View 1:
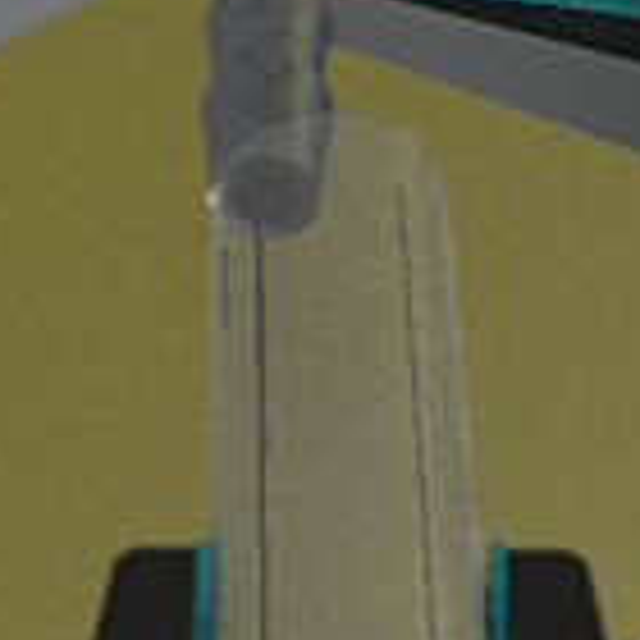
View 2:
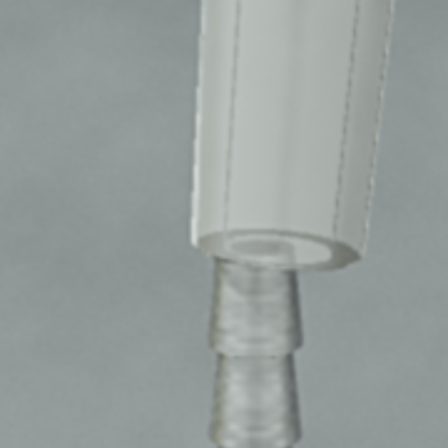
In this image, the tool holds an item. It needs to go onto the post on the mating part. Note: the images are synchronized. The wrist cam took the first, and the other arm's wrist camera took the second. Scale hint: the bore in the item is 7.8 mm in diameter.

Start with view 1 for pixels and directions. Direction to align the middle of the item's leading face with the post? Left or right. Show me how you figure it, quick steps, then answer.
Leading end at (329, 204), post at (265, 199)
Gap along the axis ≈ 0.6 mm
Pushed straight on, it lands at (329, 196)
Its miss has a component of 63.8 px right
Scale that way ≈ 19.05 px/mm
Offset = 63.8 / 19.05 = 3.3 mm
Answer: left
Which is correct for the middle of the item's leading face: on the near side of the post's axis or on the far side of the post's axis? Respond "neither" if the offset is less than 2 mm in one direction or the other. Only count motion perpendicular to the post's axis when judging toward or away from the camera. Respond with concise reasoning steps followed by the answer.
View 1: leading end at (329, 204), post at (265, 199)
View 2: leading end at (277, 249), post at (255, 246)
Let g be the gap along the axis, d the offset away from view 1's camera, and s the offset to the right in view 1
s ≈ 3.4 mm
In view 1 it looks 0.1 mm out along the axis: 0.66 g + 0.75 d - 0.01 s = 0.1
In view 2 it looks -0.2 mm out along the axis: 0.97 g - 0.1 d - 0.22 s = -0.2
Solving: g = 0.5 mm, d = -0.3 mm
Answer: neither
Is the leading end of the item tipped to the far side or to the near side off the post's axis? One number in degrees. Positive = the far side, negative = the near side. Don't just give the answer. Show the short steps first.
If it were straight, the item would be seen about 41° from end-on
It's seen about 37° from end-on
Its tail end leans 41 - 37 = 4° to the near side, so its leading end points to the far side
Answer: 4
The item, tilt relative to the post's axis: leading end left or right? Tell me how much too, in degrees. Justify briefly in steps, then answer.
Leading end at (329, 204)
20 mm back along its center line: (340, 468)
If it were straight, that would be at (328, 488)
The difference has a component of 11.6 px right
At about 21.1 px/mm, that's 11.6 / 21.1 = 0.5 mm
Its tail end leans asin(0.5 / 20) = 1° that way, so its leading end points left
Answer: left, 1 degree
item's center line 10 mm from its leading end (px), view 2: (290, 96)
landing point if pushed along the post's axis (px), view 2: (277, 257)
